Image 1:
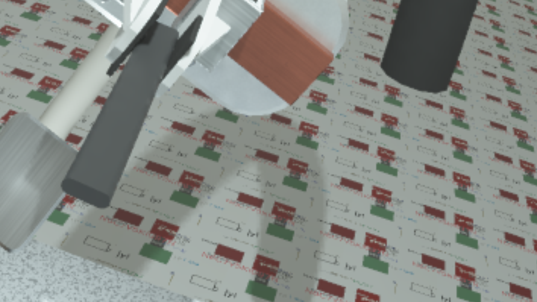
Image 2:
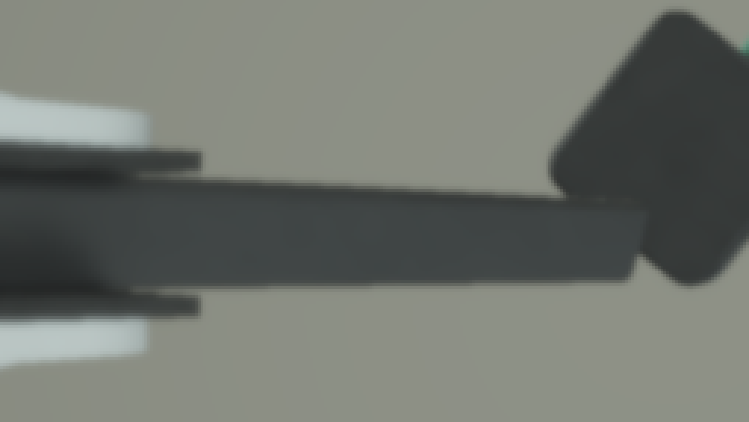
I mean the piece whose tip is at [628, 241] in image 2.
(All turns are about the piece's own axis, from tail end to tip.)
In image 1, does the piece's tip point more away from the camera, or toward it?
toward

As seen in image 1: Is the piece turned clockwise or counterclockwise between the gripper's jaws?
counterclockwise
